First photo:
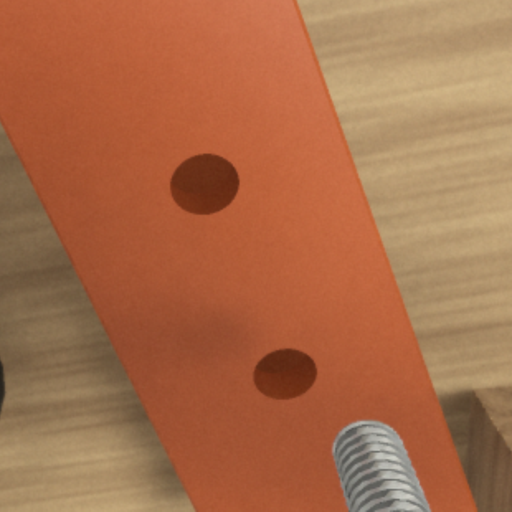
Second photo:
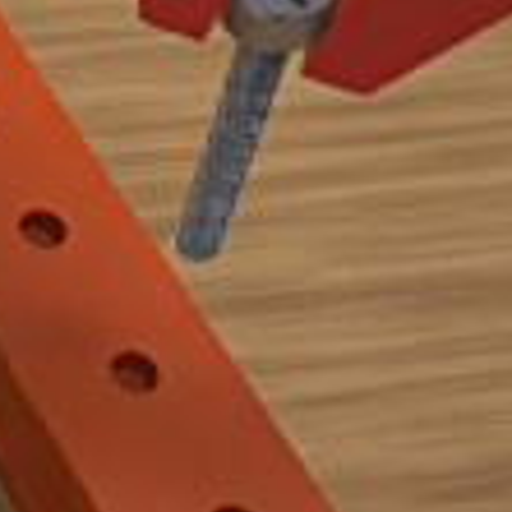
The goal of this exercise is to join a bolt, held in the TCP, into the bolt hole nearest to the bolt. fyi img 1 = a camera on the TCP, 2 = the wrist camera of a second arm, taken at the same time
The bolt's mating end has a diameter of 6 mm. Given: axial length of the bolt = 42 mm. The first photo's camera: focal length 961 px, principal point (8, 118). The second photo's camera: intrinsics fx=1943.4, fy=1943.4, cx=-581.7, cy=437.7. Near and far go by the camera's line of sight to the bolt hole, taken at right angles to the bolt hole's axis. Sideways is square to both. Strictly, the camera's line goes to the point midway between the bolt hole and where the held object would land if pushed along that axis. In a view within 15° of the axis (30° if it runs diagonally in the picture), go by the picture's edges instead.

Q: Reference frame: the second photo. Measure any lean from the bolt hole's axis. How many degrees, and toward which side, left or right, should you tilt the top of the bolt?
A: 10 degrees, right
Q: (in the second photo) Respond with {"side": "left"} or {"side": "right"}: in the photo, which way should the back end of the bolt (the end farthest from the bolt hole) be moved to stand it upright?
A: {"side": "right"}
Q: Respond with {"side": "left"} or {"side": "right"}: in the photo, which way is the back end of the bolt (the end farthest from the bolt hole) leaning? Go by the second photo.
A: {"side": "left"}
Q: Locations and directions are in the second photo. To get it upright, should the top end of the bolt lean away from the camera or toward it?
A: toward
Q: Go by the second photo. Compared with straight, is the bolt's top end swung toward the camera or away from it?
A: The top end is swung away from the camera.
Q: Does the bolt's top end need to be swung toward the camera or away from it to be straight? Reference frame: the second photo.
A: The top end needs to be swung toward the camera.
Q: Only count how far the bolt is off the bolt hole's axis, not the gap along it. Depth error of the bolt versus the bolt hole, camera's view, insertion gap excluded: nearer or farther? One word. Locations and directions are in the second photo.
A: farther
